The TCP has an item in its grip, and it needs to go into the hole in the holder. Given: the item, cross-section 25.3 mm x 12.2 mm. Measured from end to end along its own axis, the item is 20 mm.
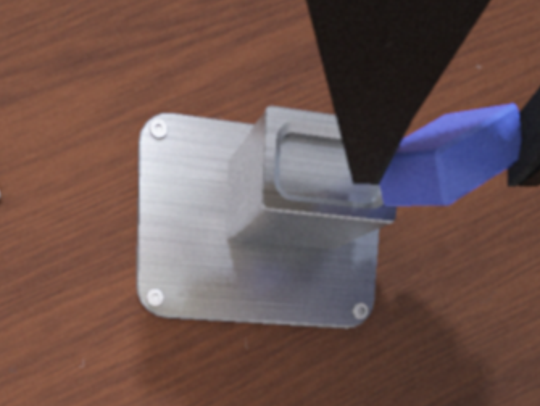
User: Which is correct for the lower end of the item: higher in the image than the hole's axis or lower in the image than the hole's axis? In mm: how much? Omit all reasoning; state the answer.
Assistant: Lower, 2.1 mm
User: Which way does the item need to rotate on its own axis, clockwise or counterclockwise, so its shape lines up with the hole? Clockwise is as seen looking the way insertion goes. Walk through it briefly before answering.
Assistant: Across its leading end, its midline runs from (410, 138) to (418, 181)
Matched to the hole, that would run from (418, 137) to (409, 183)
So it's rolled about 32° counterclockwise
Answer: Clockwise
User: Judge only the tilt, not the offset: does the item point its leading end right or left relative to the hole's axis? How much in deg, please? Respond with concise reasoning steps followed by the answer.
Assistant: Leading end at (414, 160)
20 mm back along its center line: (482, 154)
If it were straight, that would be at (464, 129)
The difference has a component of 22.2 px right
At about 4.12 px/mm, that's 22.2 / 4.12 = 5.4 mm
Its tail end leans asin(5.4 / 20) = 16° that way, so its leading end points left
Answer: Left, 16°
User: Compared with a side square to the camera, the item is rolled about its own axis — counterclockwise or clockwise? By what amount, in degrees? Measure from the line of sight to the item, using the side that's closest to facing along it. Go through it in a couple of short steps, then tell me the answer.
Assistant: Across its leading end, its midline runs from (410, 138) to (418, 181)
Square to the camera, that would run from (415, 136) to (413, 183)
So it's rolled about 19° counterclockwise
Answer: Counterclockwise, 19°
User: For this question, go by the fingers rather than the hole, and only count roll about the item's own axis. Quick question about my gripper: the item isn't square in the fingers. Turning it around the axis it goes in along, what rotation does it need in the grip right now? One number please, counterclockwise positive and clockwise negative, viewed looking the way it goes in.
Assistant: -25°
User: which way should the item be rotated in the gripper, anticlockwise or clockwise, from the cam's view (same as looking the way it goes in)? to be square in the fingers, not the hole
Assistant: clockwise
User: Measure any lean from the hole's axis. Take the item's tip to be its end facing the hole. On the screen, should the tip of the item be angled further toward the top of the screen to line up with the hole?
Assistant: No
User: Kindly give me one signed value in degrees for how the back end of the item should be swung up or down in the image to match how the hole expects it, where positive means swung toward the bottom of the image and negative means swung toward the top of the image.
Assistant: -12°
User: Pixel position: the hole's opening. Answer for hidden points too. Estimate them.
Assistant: (334, 166)
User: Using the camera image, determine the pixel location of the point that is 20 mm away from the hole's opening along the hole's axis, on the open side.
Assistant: (369, 138)
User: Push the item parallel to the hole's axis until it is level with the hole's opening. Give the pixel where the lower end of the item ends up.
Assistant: (384, 178)
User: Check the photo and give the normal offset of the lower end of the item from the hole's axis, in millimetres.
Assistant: 14.6 mm
